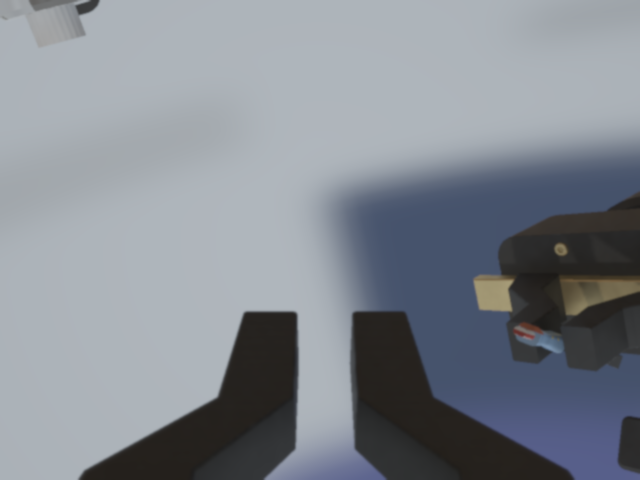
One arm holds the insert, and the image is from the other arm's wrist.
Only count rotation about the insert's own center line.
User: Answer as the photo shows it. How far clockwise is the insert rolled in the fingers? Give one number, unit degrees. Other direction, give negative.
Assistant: 14.9
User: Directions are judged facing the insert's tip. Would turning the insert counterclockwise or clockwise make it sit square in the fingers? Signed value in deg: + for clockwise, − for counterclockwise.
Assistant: -14.9
